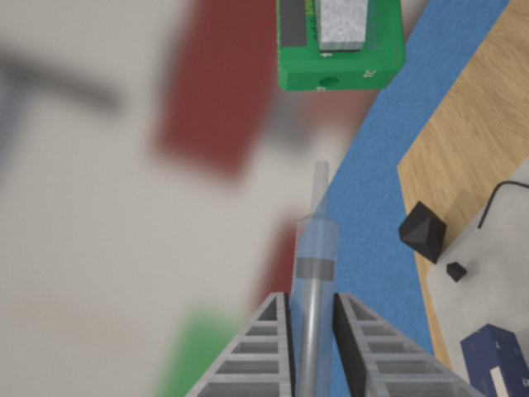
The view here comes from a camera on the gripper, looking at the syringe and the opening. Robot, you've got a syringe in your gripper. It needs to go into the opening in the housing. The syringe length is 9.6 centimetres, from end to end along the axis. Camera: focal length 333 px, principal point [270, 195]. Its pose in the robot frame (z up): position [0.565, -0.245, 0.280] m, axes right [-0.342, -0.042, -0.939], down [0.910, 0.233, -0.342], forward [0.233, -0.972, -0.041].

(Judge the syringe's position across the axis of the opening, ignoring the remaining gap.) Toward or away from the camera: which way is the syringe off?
Away from the camera
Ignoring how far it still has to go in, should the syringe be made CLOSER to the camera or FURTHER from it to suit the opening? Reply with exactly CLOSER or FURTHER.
CLOSER
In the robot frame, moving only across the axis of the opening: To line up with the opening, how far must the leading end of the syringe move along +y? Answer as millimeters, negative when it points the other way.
+10.1
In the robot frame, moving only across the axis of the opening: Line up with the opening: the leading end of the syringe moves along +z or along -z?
-z
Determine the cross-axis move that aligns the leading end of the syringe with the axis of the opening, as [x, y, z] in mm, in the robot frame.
[-4.7, 10.1, -0.6]
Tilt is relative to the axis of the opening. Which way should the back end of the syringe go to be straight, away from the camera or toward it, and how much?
Away from the camera, 8.4 degrees.
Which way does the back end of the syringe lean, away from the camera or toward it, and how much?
Toward the camera, 8.4 degrees.
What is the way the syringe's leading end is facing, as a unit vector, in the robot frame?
[-0.84, -0.50, 0.22]
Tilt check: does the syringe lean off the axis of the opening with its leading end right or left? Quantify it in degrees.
Right, 6.0°
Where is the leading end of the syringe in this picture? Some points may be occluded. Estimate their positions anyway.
[322, 162]
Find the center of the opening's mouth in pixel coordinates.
[329, 81]
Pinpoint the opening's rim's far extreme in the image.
[329, 86]
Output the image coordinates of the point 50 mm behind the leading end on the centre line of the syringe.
[311, 314]
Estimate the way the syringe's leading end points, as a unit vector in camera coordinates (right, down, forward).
[0.11, -0.96, 0.28]
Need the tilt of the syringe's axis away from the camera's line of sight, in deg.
67.6°
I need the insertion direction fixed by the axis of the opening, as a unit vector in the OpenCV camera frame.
[-0.02, -0.99, 0.16]
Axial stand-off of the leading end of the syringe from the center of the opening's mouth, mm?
24.4 mm
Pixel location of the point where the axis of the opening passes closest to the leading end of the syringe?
[333, 153]
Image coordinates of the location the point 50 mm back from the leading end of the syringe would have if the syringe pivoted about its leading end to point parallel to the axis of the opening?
[329, 312]
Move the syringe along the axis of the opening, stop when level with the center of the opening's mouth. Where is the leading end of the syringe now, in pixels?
[318, 97]
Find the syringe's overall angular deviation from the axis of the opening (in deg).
10.4°
